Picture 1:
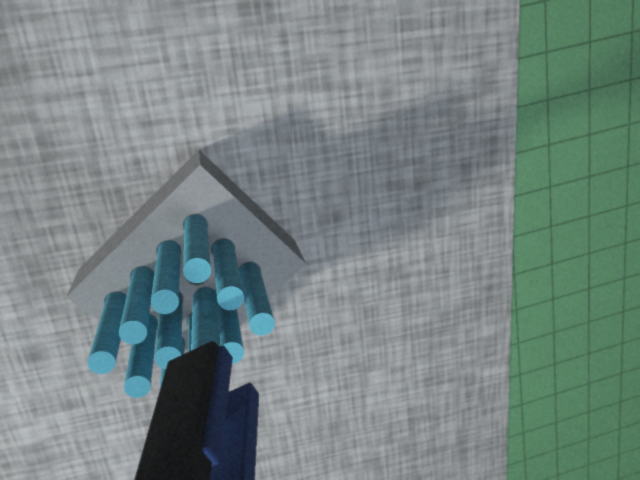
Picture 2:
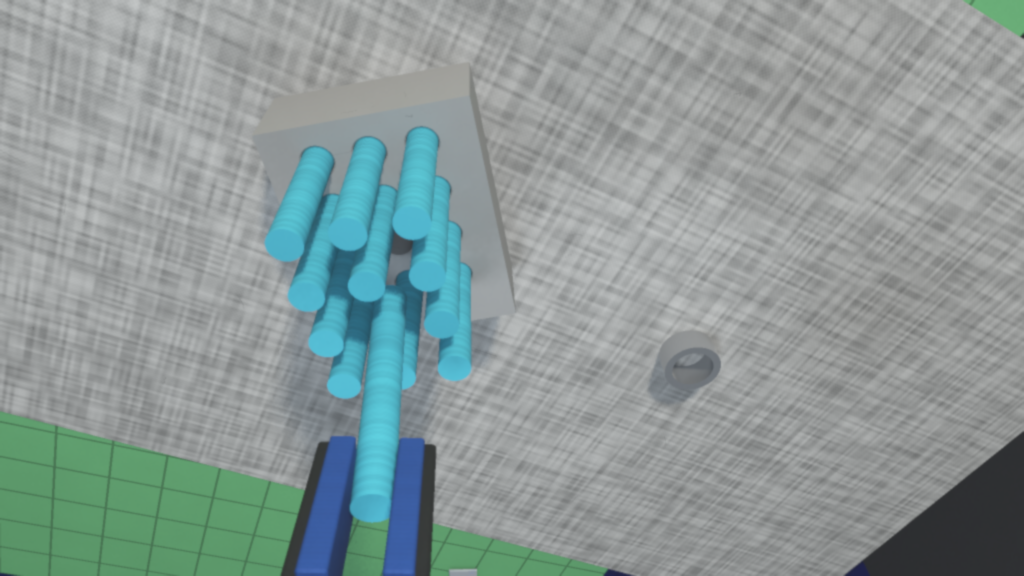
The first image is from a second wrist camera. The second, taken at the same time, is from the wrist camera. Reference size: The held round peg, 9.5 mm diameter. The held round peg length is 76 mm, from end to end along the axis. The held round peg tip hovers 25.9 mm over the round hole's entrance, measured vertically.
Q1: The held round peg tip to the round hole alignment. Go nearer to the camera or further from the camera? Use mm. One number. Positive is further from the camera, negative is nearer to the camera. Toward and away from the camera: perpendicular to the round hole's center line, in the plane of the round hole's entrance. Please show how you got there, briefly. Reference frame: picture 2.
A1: Picture 2: leading end at (390, 297), round hole at (397, 243)
Picture 1: leading end at (205, 297), round hole at (197, 274)
Let g be the gap along the axis, d the offset away from picture 2's camera, and s the offset to the right in picture 2
s ≈ 0.5 mm
In picture 2 it looks 16.5 mm out along the axis: 0.53 g + 0.85 d = 16.5
In picture 1 it looks 9.2 mm out along the axis: 0.41 g - 0.35 d - 0.84 s = 9.2
Solving: g = 26.1 mm, d = 3.1 mm
So: -3.1

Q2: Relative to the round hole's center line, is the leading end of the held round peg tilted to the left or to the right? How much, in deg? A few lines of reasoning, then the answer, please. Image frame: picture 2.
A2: Leading end at (390, 297)
50 mm back along its center line: (380, 420)
If it were straight, that would be at (372, 419)
The difference has a component of 7.9 px to the right
At about 4.18 px/mm, that's 7.9 / 4.18 = 1.9 mm
Its back end leans asin(1.9 / 50) = 2° that way, so its leading end points to the left
So: 2° left

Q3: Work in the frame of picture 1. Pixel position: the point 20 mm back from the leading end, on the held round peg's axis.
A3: (205, 320)

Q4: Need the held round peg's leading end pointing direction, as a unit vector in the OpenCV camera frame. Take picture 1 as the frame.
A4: [-0.19, -0.33, 0.93]

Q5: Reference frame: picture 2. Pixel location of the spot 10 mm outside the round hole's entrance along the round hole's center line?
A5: (395, 259)

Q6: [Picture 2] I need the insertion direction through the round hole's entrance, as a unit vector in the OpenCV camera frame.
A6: [-0.05, -0.58, 0.81]

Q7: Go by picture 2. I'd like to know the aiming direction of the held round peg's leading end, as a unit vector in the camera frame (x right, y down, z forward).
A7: [-0.08, -0.58, 0.81]

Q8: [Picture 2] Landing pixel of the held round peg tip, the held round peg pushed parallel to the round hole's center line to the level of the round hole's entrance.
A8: (397, 251)

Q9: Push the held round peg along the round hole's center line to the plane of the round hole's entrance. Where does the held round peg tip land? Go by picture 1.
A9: (203, 271)

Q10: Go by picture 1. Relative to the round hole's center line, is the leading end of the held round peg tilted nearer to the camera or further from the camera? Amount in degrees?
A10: 2° further
